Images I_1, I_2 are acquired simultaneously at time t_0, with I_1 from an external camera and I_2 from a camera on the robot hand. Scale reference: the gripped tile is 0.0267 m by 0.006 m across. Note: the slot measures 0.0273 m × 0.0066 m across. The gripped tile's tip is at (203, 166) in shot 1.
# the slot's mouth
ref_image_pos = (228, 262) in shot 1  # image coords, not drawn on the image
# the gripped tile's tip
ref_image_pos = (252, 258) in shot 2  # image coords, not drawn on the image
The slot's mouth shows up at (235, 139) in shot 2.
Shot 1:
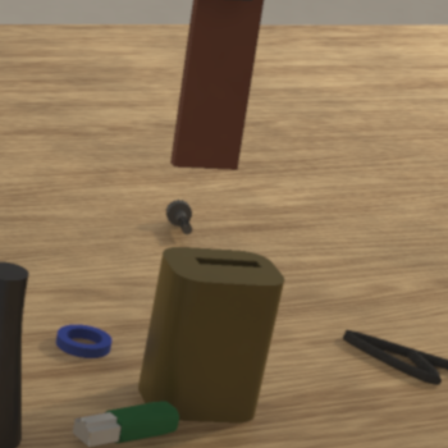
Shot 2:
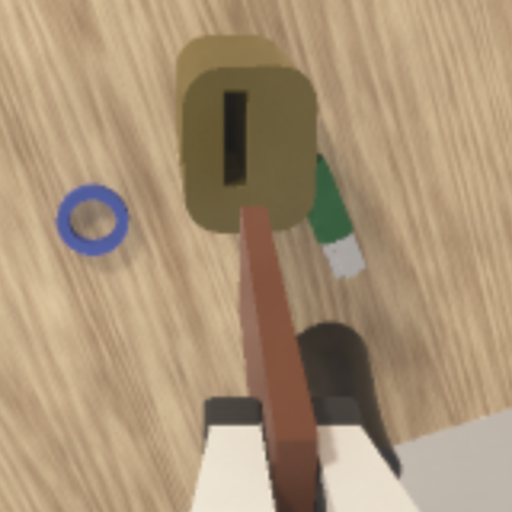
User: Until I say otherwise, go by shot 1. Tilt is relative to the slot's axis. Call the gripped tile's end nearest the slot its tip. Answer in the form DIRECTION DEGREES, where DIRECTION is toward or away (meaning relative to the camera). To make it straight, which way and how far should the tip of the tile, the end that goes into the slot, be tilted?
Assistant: away 2

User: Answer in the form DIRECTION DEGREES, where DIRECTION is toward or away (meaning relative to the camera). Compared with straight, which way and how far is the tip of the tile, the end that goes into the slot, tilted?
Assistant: toward 2

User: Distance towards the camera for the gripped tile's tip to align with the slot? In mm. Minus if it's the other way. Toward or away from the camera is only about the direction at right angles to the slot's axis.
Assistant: -6.7

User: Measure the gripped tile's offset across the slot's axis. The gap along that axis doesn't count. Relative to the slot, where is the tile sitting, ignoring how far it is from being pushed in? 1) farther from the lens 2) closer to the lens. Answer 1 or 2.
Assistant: 2

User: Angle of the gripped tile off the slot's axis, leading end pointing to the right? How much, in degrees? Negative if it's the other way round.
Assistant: 2

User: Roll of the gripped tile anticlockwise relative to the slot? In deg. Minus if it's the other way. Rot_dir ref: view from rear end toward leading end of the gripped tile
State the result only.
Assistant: -1
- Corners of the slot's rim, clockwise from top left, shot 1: (195, 257), (257, 261), (262, 267), (199, 263)
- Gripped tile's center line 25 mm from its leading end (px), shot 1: (212, 106)
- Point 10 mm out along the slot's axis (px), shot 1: (233, 240)
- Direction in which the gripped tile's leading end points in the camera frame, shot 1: [-0.09, 0.93, 0.35]
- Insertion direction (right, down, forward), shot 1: [-0.12, 0.91, 0.39]
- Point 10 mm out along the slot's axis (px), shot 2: (238, 148)
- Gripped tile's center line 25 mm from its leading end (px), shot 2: (259, 305)
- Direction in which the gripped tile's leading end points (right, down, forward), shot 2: [0.00, -0.33, 0.94]
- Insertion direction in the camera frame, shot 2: [-0.05, -0.30, 0.95]
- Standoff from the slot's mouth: 41.4 mm
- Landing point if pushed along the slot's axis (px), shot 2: (235, 204)
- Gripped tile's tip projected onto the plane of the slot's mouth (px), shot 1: (185, 260)
